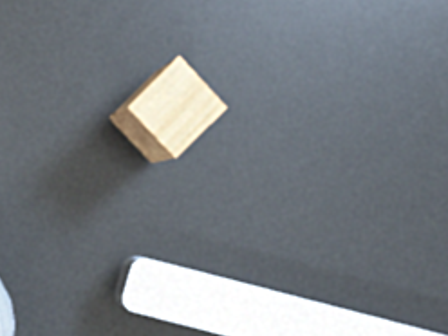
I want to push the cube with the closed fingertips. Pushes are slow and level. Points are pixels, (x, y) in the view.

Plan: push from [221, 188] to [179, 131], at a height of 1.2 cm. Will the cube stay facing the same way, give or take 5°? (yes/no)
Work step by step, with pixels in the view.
In the view, it goes mostly up.
The center of mass is at [164, 112].
The push's line passes through the center of mass.
Pushing up, through the center of mass, slides it with almost no turn.
Answer: yes
